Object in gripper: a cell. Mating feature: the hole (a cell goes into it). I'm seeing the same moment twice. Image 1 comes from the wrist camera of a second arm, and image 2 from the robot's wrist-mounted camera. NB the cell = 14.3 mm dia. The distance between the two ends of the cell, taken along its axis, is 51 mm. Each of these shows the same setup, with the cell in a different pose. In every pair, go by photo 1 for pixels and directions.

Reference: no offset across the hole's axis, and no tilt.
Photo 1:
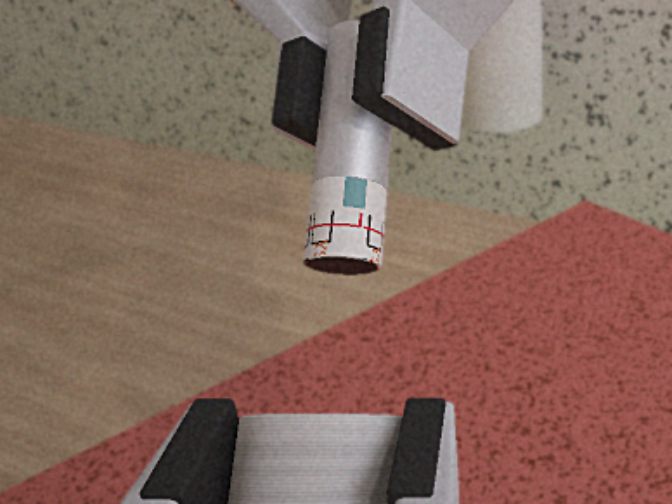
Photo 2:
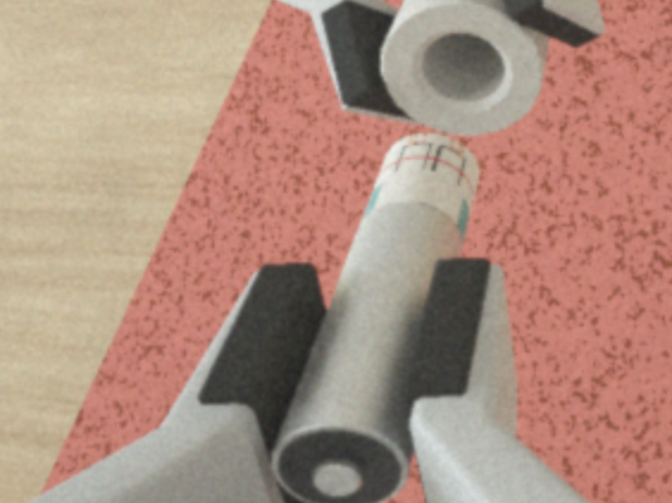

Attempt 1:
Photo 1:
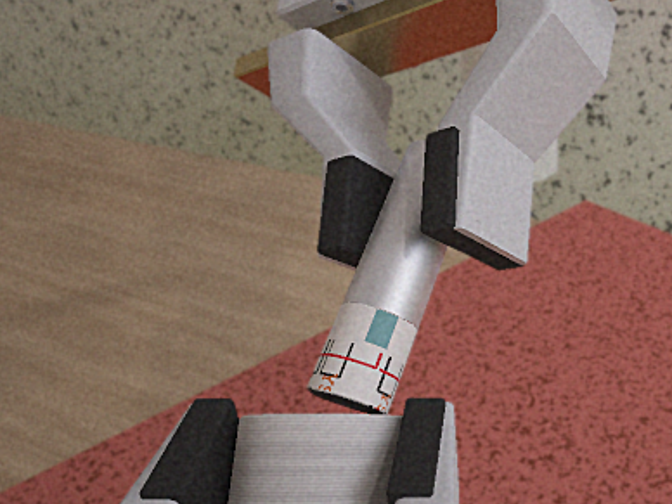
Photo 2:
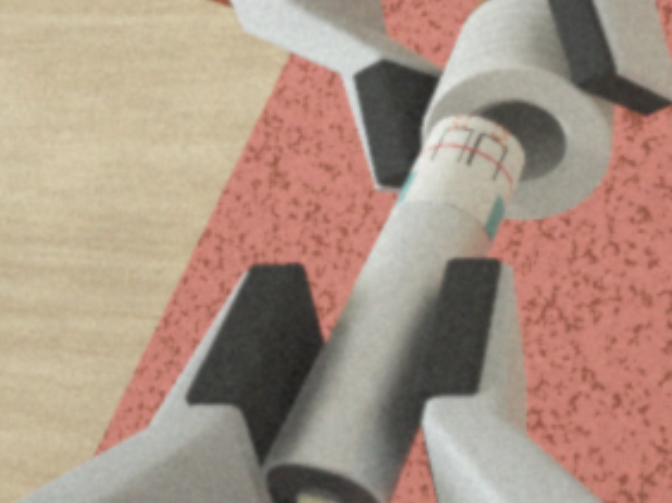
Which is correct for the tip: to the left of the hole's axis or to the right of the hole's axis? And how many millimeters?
right, 2.8 mm

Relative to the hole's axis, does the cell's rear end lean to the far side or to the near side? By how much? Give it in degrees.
far side, 2°

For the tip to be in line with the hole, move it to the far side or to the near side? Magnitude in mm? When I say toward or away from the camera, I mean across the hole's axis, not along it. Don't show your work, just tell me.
far side, 4.8 mm
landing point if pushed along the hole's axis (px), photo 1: (345, 416)
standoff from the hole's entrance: 2.0 mm

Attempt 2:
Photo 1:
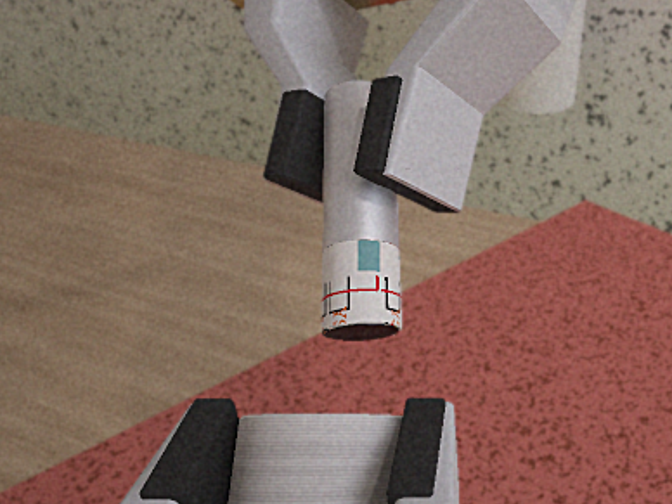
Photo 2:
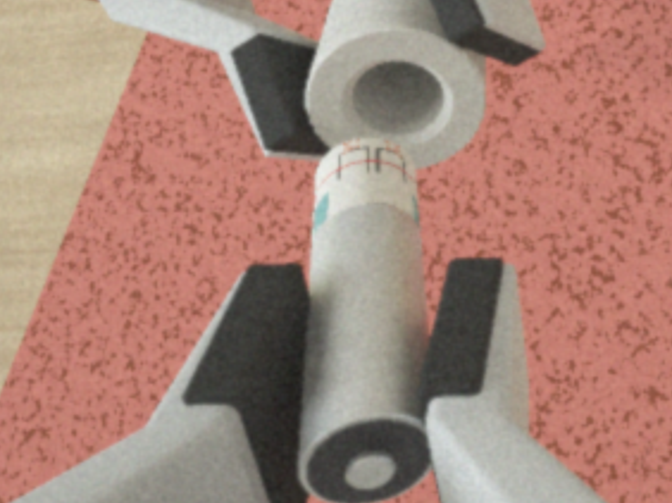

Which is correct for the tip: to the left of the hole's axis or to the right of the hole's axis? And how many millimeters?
right, 4.5 mm

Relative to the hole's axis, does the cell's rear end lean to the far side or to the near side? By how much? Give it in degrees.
far side, 4°
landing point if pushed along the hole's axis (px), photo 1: (355, 417)
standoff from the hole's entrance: 14.7 mm

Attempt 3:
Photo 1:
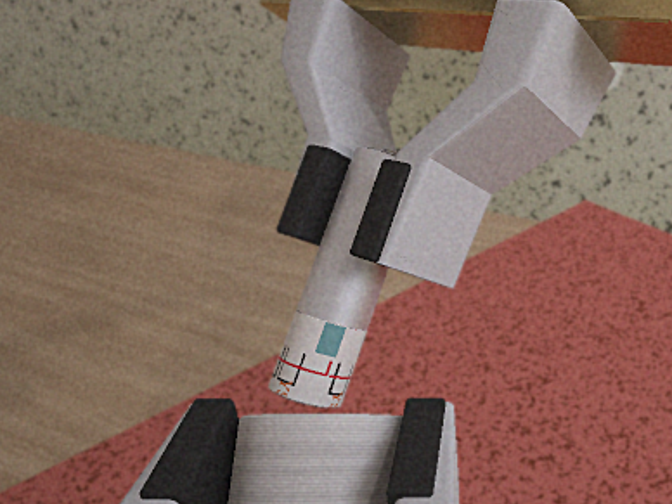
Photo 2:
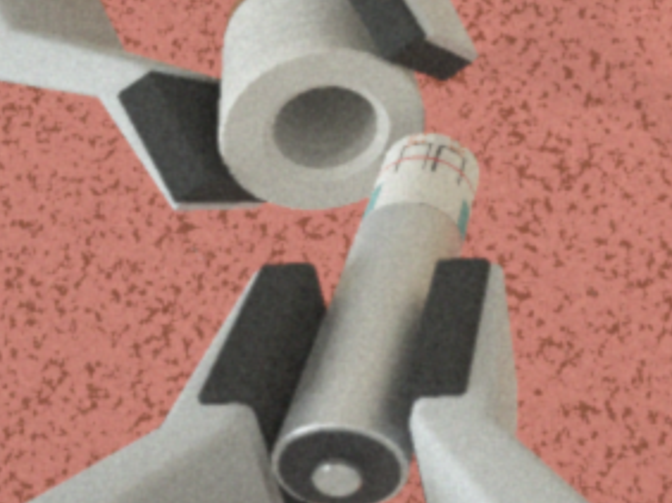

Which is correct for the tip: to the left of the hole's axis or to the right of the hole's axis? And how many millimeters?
left, 4.6 mm

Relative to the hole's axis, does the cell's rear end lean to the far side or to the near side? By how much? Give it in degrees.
near side, 15°

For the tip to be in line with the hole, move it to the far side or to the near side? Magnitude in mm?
near side, 15.1 mm
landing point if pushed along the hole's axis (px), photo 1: (302, 420)
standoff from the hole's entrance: 4.3 mm

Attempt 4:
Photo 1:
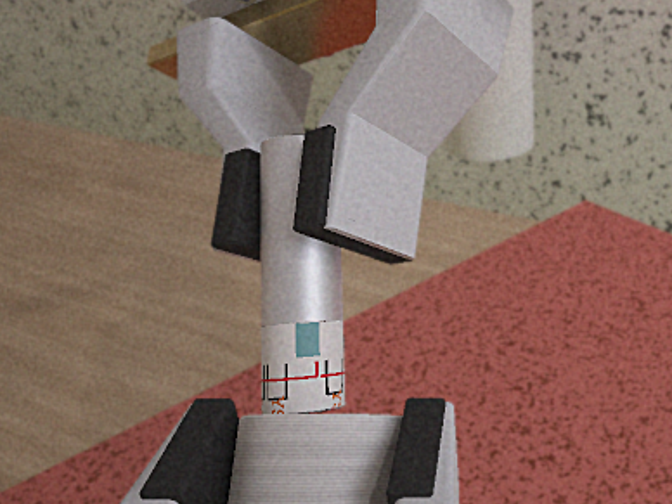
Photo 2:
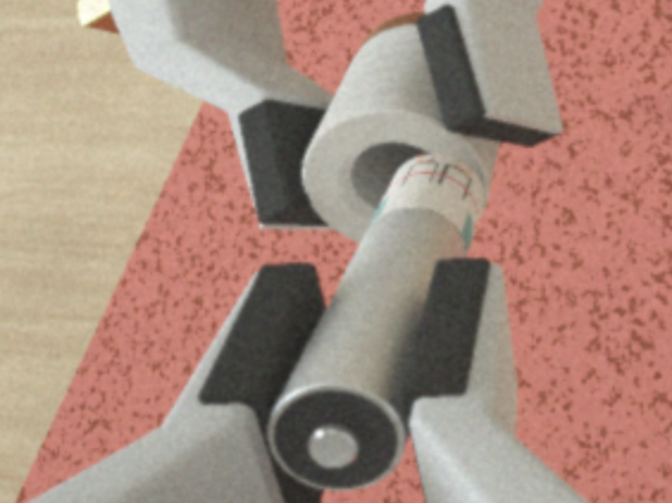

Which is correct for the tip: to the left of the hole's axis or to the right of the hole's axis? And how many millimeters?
left, 4.2 mm

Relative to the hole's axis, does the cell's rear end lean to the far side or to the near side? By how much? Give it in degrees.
near side, 7°

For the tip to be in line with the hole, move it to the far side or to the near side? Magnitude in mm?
near side, 5.3 mm
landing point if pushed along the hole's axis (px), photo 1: (303, 418)
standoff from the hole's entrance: 1.3 mm
